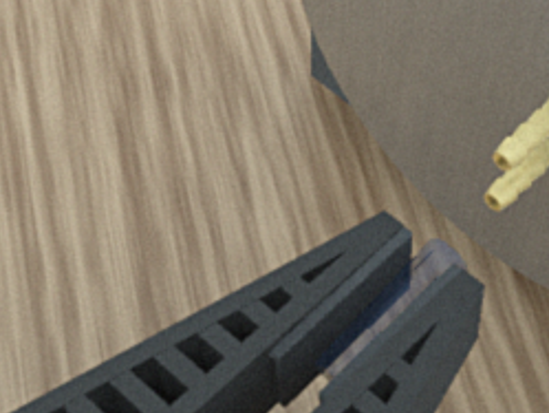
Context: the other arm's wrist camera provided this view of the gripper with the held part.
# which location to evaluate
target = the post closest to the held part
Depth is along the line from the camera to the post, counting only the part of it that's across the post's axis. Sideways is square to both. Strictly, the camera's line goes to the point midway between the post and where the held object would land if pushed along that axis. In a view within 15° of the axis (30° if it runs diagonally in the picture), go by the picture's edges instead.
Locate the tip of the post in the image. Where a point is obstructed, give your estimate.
(492,202)
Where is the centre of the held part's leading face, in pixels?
(450,254)
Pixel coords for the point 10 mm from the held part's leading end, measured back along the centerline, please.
(404,303)
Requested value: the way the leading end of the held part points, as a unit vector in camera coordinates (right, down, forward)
[0.68, -0.71, 0.21]
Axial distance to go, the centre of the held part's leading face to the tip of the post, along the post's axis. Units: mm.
11 mm
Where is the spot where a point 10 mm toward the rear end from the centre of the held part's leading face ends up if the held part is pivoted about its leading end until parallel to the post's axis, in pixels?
(404,298)
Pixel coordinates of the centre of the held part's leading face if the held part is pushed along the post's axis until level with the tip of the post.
(499,207)
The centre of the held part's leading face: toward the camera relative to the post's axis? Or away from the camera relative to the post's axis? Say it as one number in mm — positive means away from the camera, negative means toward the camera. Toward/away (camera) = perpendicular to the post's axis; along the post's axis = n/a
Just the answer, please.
0
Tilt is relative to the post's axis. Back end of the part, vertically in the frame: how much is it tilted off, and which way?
3.4°, down
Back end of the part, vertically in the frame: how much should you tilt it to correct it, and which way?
3.4°, up
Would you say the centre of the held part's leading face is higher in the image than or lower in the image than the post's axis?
Lower
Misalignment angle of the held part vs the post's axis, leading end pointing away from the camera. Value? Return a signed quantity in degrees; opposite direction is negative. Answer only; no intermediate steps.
-10.6
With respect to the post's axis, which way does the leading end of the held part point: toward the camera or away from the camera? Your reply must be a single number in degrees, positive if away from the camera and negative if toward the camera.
-10.6
